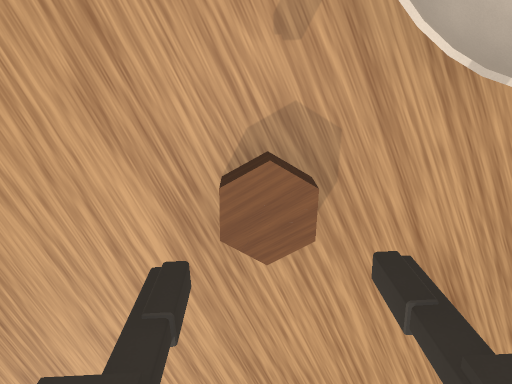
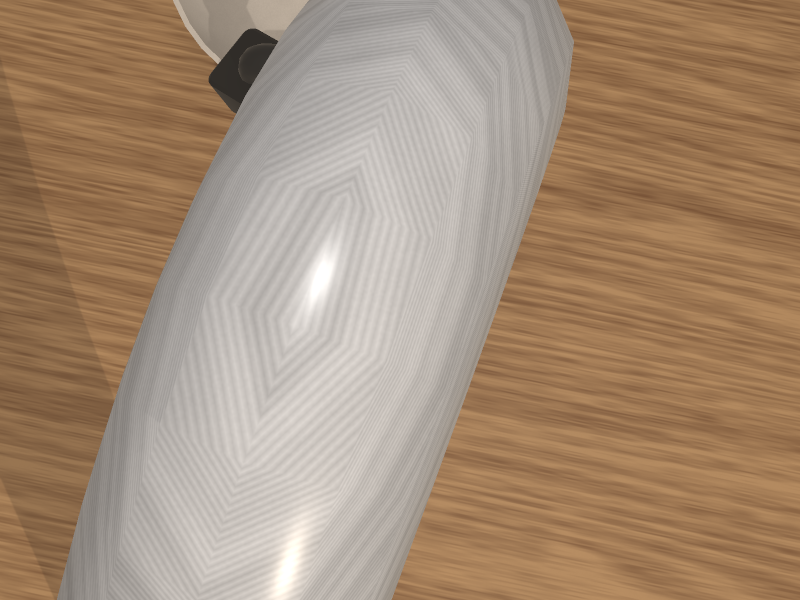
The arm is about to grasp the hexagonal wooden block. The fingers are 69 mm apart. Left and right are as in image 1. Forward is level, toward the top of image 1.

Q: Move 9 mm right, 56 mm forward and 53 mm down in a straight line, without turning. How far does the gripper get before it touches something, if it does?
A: All the way
